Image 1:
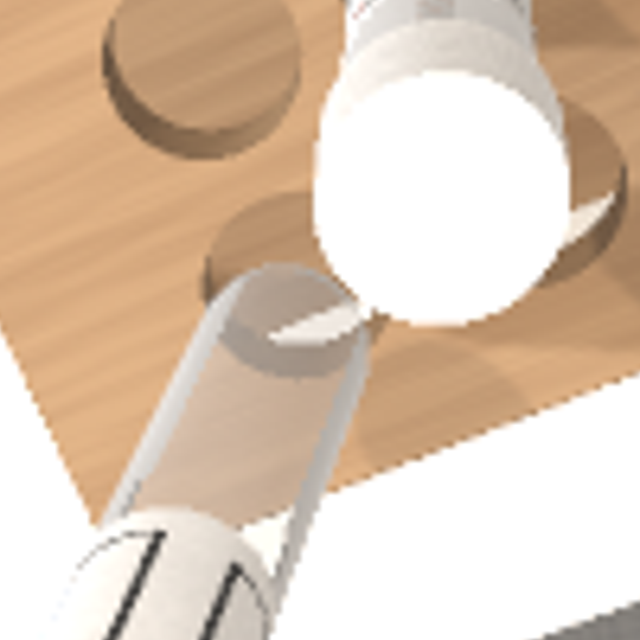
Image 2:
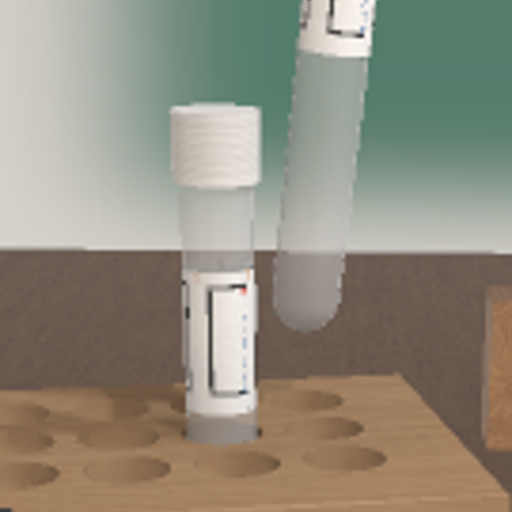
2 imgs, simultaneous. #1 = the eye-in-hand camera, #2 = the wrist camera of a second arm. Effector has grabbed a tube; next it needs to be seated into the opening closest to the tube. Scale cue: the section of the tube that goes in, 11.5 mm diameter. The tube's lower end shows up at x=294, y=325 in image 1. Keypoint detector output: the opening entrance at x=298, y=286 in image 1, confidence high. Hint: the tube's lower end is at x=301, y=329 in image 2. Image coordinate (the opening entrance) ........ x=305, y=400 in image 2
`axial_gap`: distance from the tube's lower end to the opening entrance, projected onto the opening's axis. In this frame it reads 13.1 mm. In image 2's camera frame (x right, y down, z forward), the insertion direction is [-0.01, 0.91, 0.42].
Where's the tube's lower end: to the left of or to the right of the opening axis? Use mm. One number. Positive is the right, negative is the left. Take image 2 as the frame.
-0.5
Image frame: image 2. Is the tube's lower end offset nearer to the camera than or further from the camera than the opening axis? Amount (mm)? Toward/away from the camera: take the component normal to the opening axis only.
1.8 mm nearer
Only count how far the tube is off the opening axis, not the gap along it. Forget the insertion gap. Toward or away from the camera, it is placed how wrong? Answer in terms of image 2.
Too much toward the camera
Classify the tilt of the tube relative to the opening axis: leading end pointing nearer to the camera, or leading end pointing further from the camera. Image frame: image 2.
further
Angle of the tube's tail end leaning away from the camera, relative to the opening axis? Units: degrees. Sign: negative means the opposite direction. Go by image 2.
-2
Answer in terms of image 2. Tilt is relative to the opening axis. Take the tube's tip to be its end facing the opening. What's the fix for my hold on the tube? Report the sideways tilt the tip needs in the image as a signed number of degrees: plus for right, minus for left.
7°
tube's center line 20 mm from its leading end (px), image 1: x=246, y=436
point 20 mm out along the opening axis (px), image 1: x=289, y=389
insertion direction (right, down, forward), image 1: [0.09, -0.54, 0.84]
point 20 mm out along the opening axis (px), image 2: x=304, y=287
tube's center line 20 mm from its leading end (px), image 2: x=315, y=212
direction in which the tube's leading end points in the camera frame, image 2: [-0.12, 0.89, 0.44]
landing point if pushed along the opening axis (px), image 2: x=302, y=403
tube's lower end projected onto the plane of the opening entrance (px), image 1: x=300, y=260
